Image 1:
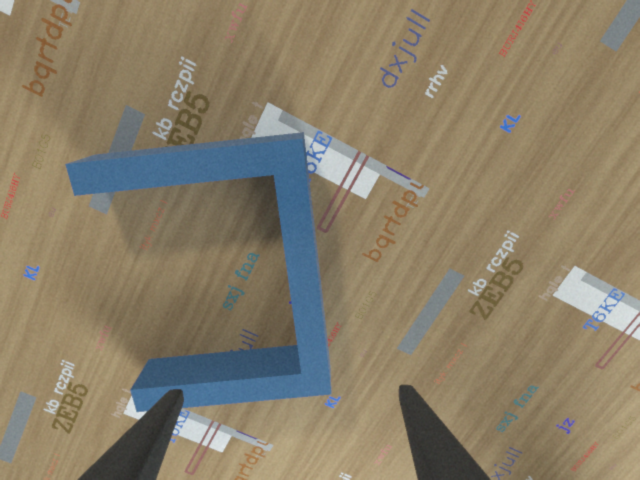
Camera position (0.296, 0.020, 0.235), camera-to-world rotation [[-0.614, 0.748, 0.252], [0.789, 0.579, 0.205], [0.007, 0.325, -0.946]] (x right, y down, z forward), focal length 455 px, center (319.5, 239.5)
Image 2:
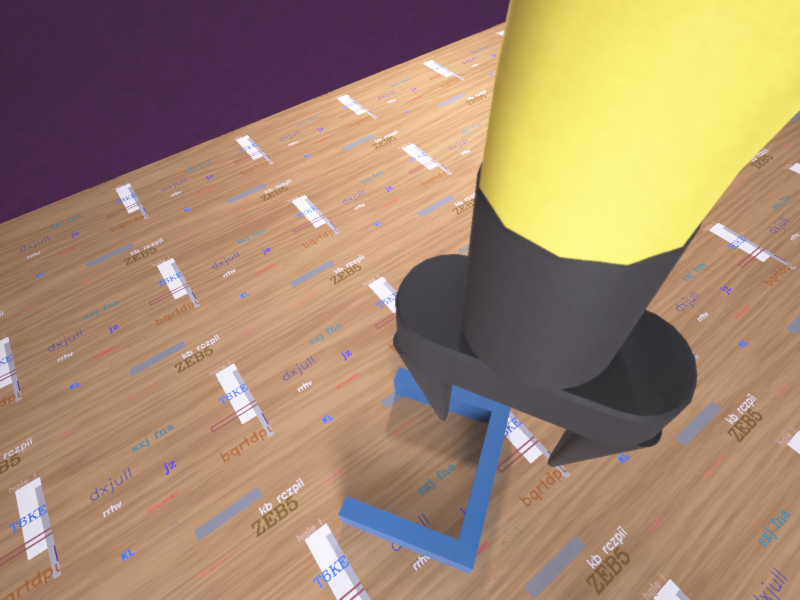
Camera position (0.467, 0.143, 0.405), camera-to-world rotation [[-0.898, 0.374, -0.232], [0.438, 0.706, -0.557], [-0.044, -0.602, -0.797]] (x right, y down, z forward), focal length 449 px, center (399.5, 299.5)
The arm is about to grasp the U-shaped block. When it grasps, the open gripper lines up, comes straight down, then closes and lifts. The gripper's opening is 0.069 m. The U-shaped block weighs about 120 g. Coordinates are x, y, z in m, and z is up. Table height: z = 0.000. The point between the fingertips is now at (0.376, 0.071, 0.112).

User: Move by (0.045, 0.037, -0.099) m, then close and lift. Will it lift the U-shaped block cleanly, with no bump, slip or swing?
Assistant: No.

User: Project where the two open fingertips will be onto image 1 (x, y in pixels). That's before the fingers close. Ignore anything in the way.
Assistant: (243, 368) and (365, 365)
